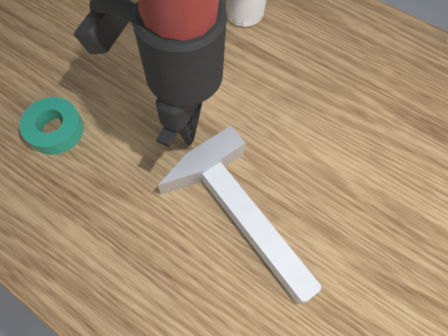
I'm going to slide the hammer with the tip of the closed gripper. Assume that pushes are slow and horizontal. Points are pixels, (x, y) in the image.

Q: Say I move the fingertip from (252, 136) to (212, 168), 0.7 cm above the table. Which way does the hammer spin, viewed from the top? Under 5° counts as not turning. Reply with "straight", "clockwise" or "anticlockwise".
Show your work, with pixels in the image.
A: In the image, it goes mostly left.
The center of mass is at (211, 165).
The push's line passes through the center of mass.
Pushing left, through the center of mass, slides it with almost no turn.
Answer: straight
